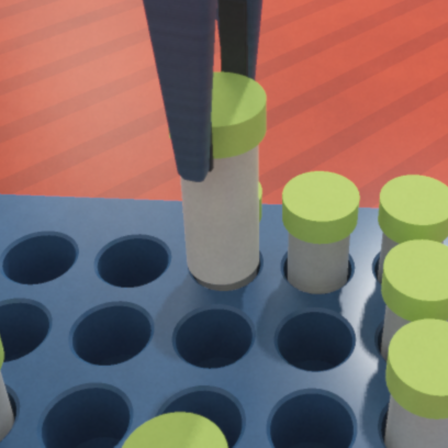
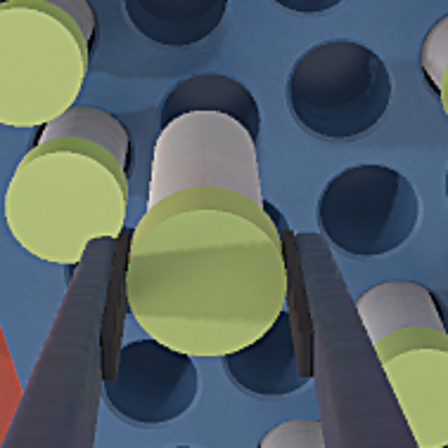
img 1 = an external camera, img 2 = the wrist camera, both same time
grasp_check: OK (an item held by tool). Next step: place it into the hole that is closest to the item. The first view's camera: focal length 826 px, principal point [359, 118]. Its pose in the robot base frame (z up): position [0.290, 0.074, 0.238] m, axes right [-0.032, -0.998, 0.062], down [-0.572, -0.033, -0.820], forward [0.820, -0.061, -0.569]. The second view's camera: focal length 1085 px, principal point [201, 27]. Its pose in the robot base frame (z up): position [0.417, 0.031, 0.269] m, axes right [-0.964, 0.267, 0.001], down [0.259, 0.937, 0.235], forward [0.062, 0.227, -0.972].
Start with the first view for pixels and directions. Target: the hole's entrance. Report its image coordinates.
[214, 335]
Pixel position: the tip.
[223, 261]
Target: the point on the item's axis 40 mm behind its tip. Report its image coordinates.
[217, 124]
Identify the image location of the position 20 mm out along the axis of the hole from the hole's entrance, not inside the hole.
[211, 280]
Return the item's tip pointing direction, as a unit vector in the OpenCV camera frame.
[-0.06, 0.82, 0.57]
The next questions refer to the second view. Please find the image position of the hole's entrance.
[210, 123]
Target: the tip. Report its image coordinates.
[204, 156]
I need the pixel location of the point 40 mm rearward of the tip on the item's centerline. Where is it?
[206, 261]
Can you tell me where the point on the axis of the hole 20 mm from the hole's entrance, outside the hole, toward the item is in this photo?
[211, 159]
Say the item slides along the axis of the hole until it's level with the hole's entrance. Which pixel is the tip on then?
[204, 108]
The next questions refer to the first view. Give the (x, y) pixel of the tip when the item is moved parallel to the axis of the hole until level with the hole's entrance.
[226, 334]
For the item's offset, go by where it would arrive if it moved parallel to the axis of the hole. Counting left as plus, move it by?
3 mm
